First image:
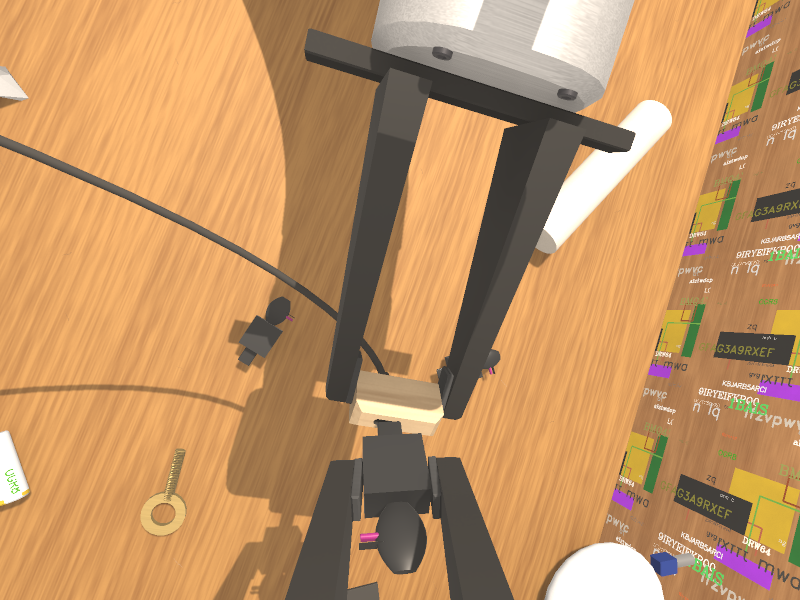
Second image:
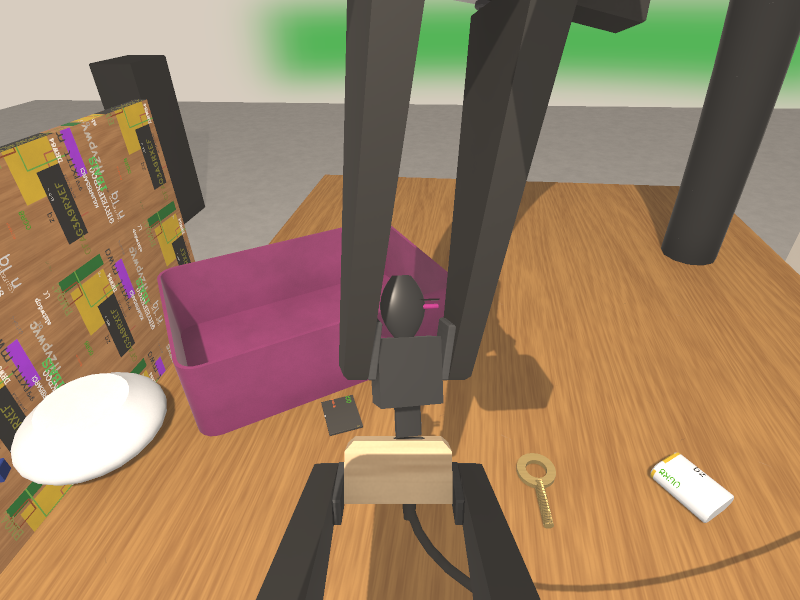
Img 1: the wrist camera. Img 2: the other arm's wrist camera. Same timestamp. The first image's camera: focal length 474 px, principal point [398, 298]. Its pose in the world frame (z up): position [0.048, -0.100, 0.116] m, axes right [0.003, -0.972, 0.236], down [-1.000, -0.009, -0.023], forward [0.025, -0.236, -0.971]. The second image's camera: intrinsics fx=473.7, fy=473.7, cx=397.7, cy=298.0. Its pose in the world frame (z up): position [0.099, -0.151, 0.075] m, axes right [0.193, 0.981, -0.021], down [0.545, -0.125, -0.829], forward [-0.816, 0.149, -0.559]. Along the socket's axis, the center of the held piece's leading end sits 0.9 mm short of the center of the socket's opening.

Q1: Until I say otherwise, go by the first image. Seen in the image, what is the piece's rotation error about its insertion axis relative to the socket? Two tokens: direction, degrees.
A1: anticlockwise 14
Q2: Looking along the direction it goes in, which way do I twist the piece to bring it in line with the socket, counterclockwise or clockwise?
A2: Twist it 14° clockwise.
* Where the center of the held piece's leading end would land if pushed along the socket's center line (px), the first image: [388, 420]
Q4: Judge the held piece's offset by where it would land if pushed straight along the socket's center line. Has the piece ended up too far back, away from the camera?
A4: No
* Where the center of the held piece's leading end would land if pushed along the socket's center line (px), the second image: [408, 439]
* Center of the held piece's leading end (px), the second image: [408, 436]
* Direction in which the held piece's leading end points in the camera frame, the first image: [-0.10, -0.58, 0.81]
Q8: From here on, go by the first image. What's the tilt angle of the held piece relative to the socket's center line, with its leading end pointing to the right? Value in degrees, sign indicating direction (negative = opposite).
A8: -2
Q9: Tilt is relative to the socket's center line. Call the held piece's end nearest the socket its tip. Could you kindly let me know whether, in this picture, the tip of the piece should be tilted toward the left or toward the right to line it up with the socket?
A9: The tip should be tilted toward the right.
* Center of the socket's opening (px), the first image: [387, 423]
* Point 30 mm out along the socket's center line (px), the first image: [391, 512]
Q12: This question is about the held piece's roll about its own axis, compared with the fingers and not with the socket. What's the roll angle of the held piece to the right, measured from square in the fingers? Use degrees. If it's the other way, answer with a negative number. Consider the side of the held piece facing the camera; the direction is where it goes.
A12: 3
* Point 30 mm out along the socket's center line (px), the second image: [409, 330]
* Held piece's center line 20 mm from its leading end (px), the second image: [405, 363]
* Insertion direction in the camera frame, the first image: [-0.06, -0.57, 0.82]
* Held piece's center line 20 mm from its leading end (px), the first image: [394, 479]
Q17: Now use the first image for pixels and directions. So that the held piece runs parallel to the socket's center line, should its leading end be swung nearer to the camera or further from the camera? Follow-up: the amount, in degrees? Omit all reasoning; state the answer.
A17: 1 degree further
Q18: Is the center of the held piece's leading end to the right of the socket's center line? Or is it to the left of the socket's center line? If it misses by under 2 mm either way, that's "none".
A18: none
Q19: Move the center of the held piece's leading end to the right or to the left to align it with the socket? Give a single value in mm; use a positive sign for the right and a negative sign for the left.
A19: -0.5
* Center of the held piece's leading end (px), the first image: [388, 423]
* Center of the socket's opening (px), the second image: [409, 438]
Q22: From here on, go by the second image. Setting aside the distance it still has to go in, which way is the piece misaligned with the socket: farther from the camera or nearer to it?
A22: Nearer
